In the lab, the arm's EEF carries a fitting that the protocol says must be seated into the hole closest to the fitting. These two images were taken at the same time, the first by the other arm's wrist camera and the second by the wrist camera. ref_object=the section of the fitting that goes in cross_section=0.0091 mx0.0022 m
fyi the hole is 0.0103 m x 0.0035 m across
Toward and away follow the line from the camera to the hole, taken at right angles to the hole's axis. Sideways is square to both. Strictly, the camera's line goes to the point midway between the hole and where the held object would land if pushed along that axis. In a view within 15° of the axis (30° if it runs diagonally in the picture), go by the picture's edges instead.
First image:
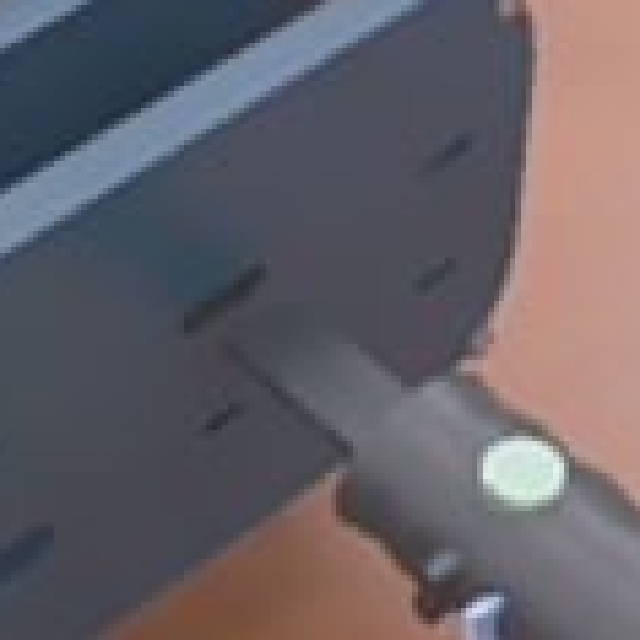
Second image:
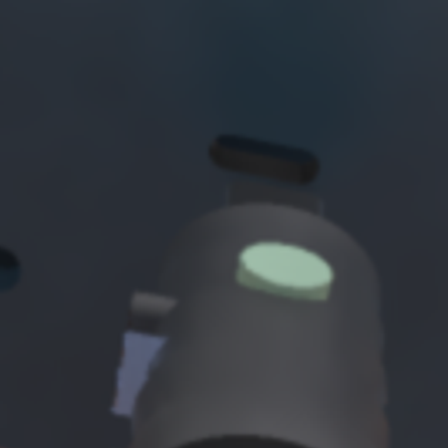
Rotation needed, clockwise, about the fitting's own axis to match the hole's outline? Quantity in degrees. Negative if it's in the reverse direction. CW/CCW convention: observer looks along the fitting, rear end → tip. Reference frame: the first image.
0

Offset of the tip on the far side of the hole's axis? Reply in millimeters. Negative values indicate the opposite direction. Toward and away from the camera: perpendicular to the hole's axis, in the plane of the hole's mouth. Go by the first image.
2.7

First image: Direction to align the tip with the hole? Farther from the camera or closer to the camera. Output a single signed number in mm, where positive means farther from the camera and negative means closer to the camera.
-2.7
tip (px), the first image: (258, 325)
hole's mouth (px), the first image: (224, 300)
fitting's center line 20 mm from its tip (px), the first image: (414, 450)
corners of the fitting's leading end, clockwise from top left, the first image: (223, 340), (293, 295), (292, 310), (223, 356)
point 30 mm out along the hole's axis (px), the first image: (461, 490)
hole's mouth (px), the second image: (264, 159)
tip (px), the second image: (275, 197)
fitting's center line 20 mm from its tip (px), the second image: (269, 292)
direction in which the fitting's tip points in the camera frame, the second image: [0.00, -0.56, 0.83]
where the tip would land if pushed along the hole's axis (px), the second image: (276, 185)
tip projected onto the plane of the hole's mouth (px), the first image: (237, 308)

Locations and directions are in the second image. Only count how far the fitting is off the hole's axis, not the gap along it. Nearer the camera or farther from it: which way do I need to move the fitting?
Nearer the camera.

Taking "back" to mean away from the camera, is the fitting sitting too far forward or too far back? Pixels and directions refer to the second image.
too far back
